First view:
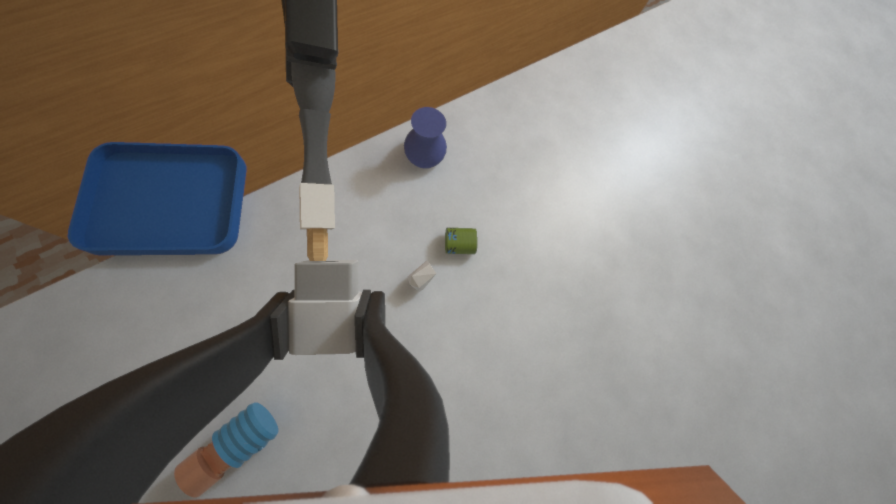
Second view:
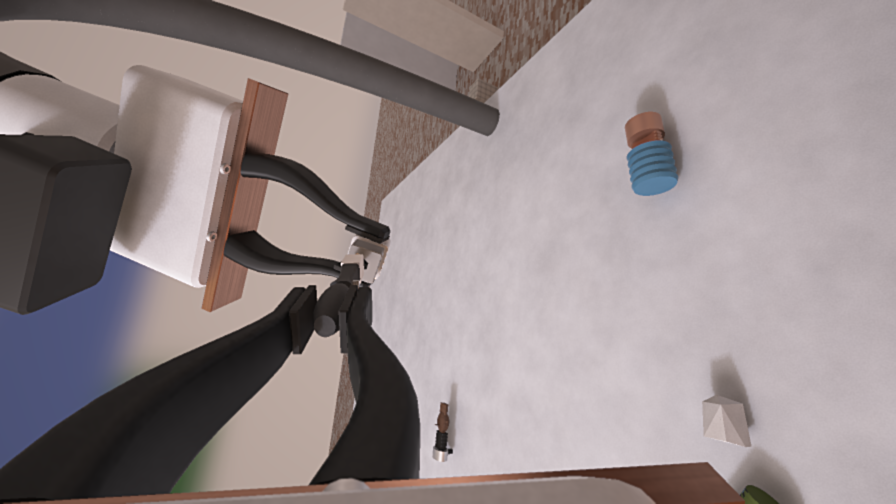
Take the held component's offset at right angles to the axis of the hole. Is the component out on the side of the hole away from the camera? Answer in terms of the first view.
No
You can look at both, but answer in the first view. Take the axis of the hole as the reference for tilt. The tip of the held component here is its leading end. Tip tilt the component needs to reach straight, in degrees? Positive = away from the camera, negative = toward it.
+3°
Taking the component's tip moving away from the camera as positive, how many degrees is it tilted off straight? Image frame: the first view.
-3°
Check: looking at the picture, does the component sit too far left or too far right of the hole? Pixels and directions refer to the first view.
Too far left
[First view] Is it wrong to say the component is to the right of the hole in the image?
Yes
